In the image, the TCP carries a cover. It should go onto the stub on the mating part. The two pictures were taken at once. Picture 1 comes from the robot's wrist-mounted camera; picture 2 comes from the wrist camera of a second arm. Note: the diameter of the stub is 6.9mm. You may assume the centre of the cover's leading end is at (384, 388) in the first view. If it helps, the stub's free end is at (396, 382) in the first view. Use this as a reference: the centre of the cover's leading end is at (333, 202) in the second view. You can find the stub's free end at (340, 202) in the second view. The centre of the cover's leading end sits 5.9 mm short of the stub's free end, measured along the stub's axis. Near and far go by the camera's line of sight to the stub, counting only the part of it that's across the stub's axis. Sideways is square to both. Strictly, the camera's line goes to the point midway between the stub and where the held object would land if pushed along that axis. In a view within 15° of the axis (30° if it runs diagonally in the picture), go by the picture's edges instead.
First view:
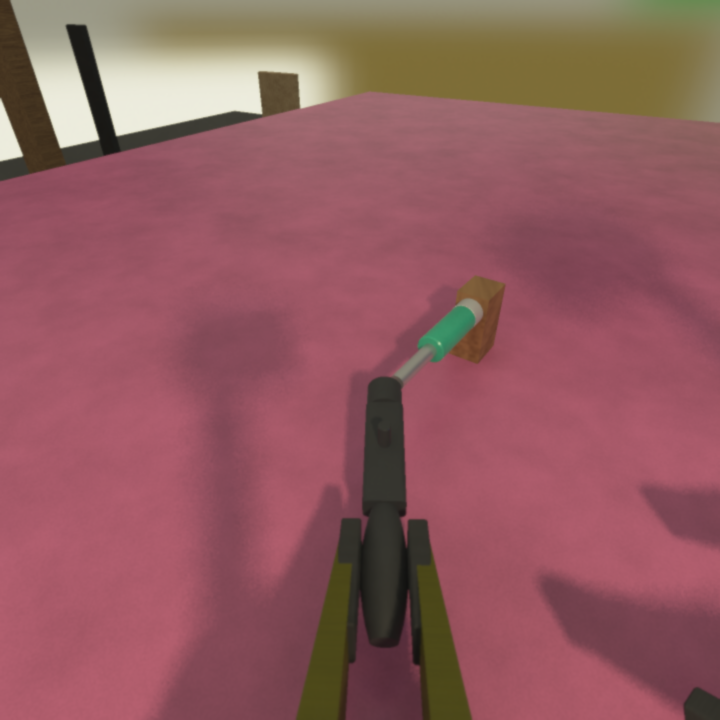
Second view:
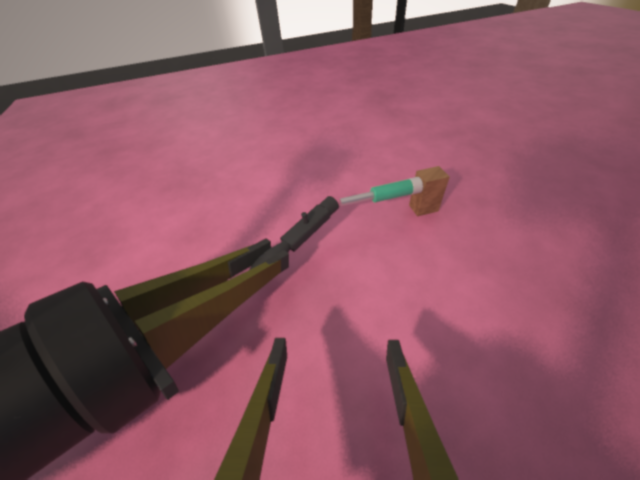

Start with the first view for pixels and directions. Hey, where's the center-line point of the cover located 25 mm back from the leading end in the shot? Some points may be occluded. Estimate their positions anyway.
(384, 435)

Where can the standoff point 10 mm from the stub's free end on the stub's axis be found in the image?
(383, 395)

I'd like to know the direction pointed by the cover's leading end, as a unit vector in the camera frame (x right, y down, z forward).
[0.04, -0.67, 0.74]

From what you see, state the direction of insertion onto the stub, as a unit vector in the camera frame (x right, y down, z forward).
[0.58, -0.48, 0.66]

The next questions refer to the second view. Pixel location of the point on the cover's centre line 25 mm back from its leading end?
(313, 220)

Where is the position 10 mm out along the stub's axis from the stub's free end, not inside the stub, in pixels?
(329, 205)

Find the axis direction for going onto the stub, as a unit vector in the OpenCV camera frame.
[0.96, -0.24, 0.13]

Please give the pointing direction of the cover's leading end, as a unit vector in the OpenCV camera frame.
[0.66, -0.65, 0.38]

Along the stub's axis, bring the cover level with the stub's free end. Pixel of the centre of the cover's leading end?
(339, 200)

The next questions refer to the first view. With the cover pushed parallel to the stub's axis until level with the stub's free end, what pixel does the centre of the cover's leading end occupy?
(392, 380)

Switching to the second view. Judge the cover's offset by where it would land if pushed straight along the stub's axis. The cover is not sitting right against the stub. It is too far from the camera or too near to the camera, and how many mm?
Too far from the camera, by 2 mm.

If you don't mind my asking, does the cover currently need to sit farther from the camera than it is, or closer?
closer

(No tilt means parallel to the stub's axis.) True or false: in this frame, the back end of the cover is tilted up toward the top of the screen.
False

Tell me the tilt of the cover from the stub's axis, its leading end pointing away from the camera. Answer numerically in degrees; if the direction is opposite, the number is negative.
22

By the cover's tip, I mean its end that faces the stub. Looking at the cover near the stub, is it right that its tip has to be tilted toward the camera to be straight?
Yes

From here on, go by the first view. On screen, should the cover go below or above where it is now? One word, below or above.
below

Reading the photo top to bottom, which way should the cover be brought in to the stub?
Toward the bottom
